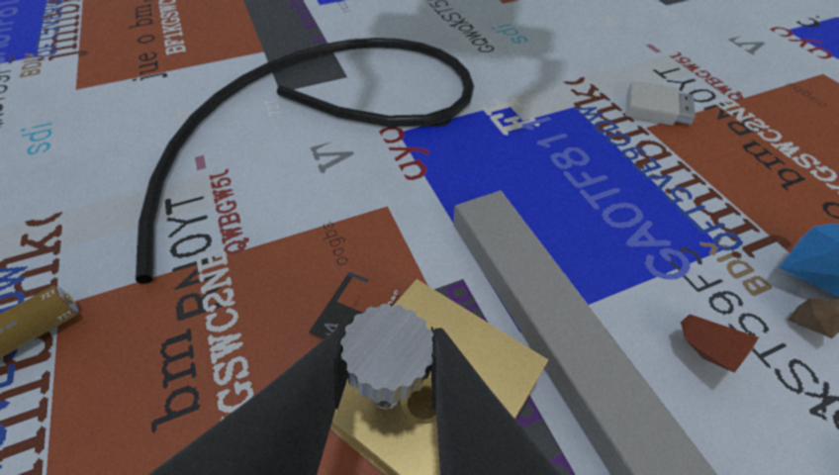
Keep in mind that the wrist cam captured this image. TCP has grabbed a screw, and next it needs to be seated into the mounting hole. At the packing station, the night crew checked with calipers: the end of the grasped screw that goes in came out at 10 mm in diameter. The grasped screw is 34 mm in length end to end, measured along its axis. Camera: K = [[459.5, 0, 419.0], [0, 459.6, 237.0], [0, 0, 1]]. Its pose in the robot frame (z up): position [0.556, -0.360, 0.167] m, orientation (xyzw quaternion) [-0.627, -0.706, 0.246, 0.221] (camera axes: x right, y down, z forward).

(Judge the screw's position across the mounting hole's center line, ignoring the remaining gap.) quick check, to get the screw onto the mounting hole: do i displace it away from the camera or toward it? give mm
toward the camera, 1.4 mm

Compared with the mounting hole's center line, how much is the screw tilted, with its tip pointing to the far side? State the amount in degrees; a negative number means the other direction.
-1
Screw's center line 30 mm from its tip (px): (388, 350)
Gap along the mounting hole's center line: 3.8 mm

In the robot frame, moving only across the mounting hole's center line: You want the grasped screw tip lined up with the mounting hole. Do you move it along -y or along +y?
+y

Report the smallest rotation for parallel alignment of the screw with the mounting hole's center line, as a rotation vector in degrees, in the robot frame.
[4, 1, 0]
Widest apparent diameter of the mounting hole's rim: 34 px
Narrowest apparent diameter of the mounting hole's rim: 34 px

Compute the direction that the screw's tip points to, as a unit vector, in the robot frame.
[0.03, -0.07, -1.00]

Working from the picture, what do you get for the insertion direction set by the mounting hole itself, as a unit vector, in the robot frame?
[0.00, 0.00, -1.00]
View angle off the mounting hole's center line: 19°

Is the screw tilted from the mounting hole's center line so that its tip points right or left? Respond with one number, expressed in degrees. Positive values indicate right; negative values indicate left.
-4

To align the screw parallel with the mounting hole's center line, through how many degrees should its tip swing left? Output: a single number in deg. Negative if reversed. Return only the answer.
-4
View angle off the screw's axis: 21°
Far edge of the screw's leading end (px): (385, 378)
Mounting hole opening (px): (424, 399)
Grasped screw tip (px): (386, 393)
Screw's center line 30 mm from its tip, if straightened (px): (379, 352)
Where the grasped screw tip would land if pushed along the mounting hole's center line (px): (386, 398)
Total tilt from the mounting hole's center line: 4°
